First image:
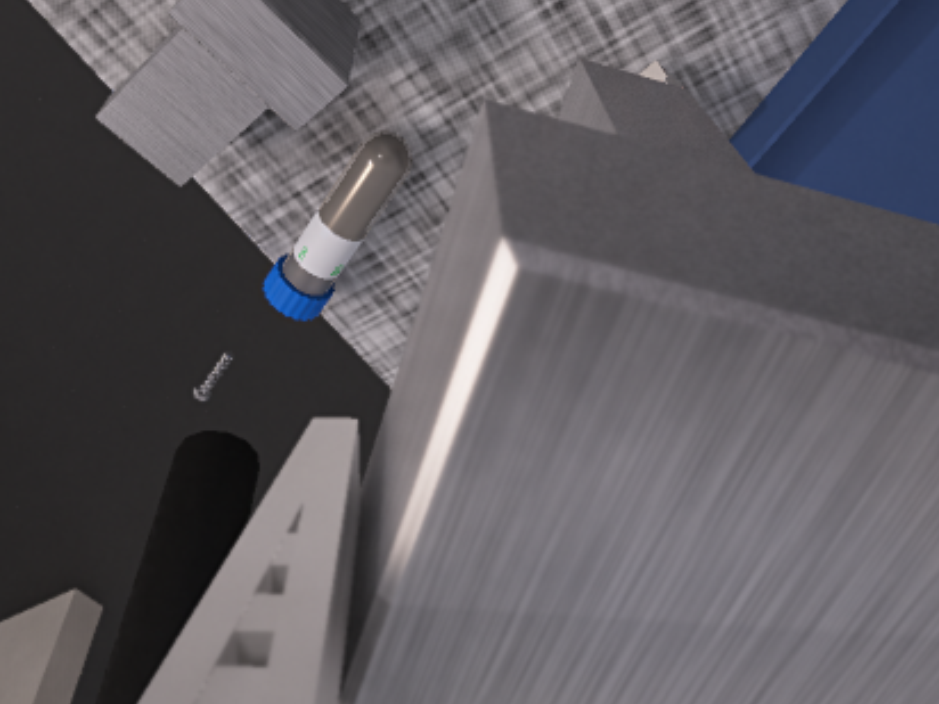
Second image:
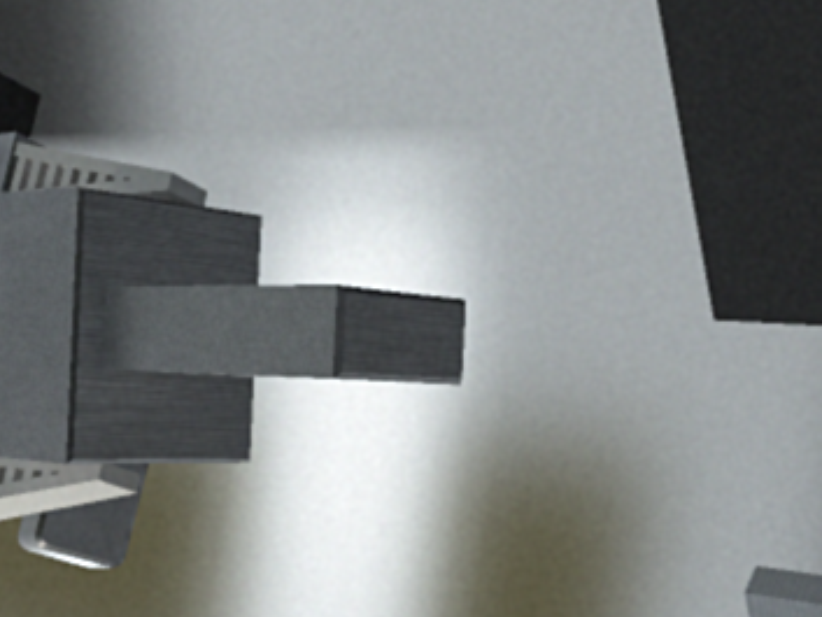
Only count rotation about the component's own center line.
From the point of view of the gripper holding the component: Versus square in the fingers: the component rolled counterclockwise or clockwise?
Clockwise

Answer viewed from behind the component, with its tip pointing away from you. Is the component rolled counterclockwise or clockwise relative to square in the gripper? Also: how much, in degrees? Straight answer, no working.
Clockwise, 15 deg

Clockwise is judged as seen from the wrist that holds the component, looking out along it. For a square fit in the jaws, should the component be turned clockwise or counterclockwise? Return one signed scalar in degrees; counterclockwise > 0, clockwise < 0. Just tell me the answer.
15

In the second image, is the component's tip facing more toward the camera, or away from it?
Toward

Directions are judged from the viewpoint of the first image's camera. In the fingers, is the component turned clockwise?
Yes
